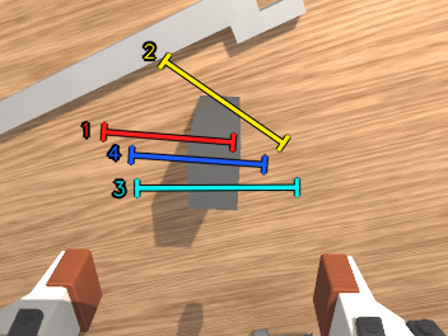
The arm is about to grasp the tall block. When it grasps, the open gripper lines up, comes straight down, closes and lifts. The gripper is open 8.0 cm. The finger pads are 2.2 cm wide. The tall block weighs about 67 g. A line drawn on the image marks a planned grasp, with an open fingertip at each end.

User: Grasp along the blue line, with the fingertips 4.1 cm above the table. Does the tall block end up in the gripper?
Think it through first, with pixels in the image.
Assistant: Open fingertips: [131, 155] and [264, 164]
Way in: clear.
The fingers overlap it by 3.1 cm from their tips.
Width at the pads: 2.8 cm
Once gripped, the pads press on it head-on.
Weight: about 67 g
Center of mass: [216, 147], 0.7 cm horizontally from the middle of where it's gripped
The pads can hold that.
Answer: Yes
